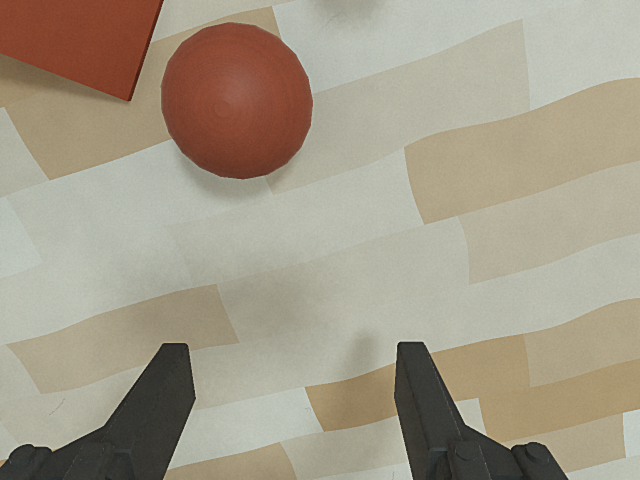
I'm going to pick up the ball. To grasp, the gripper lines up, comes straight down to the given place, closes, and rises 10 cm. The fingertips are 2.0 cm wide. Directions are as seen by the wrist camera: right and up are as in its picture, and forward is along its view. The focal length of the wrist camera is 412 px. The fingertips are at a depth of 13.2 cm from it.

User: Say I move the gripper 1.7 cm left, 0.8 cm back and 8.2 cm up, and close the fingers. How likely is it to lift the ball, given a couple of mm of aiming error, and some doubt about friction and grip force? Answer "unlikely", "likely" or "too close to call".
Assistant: likely

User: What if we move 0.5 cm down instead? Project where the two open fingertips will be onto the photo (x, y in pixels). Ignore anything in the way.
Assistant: [193, 388] and [395, 387]
